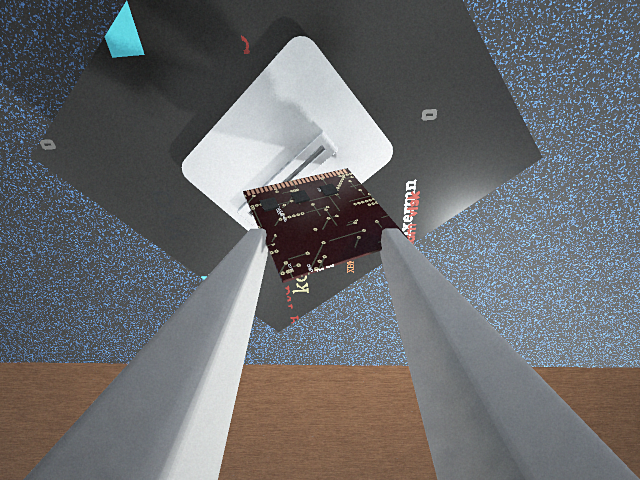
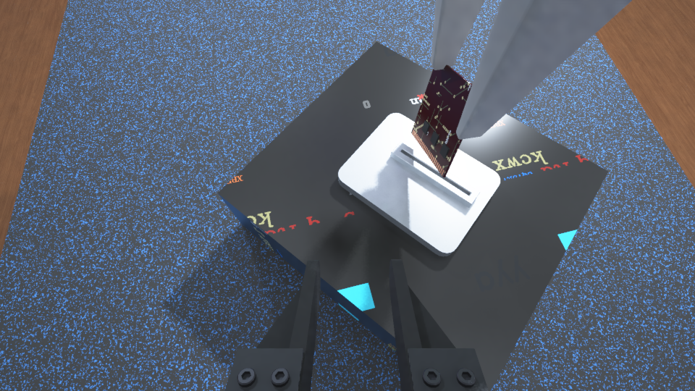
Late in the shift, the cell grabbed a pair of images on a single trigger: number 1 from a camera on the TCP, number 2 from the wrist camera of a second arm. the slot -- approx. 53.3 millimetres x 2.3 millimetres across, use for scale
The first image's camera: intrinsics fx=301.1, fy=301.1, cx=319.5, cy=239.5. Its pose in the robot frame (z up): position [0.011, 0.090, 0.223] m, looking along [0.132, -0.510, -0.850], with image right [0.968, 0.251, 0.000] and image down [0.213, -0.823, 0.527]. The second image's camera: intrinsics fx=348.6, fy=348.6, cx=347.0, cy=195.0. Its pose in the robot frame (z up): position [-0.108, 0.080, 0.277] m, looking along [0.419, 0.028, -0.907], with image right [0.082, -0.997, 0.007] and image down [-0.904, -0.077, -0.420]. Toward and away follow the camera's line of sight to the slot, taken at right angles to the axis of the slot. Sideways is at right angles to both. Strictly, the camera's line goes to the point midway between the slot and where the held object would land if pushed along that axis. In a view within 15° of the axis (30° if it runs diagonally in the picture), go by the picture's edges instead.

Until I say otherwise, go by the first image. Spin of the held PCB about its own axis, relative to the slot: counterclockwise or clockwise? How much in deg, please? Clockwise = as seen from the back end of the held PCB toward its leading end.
clockwise, 42°

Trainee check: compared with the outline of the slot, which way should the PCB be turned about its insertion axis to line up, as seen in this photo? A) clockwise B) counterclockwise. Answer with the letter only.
B

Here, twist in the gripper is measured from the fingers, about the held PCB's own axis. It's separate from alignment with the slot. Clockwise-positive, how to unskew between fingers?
-4°

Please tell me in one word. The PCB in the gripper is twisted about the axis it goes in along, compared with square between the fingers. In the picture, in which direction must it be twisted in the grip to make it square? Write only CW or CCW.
CCW

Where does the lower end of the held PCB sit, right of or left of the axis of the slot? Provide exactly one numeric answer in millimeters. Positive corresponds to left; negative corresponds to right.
-6

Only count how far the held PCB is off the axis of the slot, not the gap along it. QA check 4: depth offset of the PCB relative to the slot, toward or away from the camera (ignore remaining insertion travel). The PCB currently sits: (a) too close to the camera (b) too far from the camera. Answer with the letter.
a

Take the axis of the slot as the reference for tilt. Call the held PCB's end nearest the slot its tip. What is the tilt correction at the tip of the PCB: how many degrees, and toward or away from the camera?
10° away from the camera

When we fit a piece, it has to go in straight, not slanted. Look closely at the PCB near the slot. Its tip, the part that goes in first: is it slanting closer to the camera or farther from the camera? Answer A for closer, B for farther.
A

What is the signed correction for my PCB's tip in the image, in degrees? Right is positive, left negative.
28°

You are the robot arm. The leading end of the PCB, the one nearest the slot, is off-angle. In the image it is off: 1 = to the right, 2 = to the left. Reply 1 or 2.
2

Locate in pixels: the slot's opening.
[284, 183]

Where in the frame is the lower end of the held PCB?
[298, 180]

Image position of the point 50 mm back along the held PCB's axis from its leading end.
[348, 256]

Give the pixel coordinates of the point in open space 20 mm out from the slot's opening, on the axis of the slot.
[280, 199]

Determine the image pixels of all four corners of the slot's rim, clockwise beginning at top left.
[248, 212], [321, 146], [324, 149], [251, 215]

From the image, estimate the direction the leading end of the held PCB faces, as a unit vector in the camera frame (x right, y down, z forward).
[-0.42, -0.69, 0.59]

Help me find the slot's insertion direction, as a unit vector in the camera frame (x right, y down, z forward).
[0.00, -0.53, 0.85]

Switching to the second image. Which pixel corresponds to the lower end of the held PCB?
[426, 153]

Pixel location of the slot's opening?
[434, 171]

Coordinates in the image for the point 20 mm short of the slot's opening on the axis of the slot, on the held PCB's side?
[442, 155]

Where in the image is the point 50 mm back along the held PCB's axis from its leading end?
[456, 76]

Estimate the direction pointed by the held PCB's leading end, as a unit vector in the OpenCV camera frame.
[-0.20, 0.78, 0.59]

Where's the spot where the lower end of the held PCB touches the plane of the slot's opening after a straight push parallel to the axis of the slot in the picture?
[422, 162]

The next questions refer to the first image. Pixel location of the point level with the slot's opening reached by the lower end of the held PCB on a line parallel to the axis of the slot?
[299, 172]

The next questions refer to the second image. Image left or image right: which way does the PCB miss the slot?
Image left

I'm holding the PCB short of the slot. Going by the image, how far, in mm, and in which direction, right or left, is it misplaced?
9 mm, left
